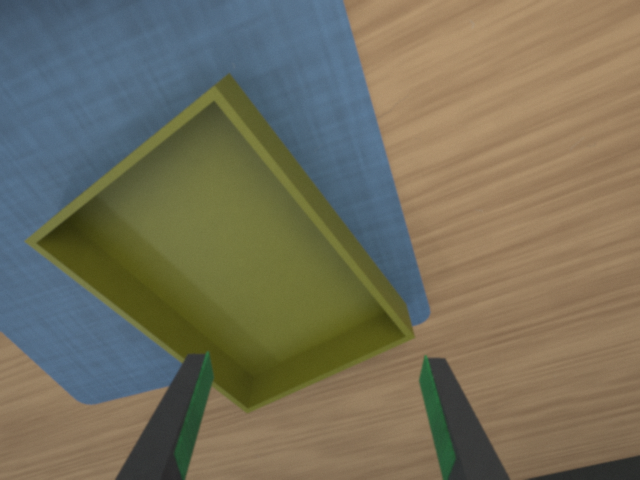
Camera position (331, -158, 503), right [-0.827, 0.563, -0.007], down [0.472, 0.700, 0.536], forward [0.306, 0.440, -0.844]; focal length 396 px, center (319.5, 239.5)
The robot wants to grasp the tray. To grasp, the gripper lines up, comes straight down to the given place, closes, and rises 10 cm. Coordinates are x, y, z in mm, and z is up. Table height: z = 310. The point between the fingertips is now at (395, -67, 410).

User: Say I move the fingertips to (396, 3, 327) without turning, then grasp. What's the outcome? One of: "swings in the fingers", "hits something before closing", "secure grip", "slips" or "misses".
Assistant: secure grip

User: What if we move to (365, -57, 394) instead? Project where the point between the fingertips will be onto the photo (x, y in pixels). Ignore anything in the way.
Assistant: (398, 317)

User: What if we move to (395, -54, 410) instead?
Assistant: (337, 386)

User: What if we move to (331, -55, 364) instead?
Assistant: (463, 233)

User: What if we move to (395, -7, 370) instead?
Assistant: (386, 368)
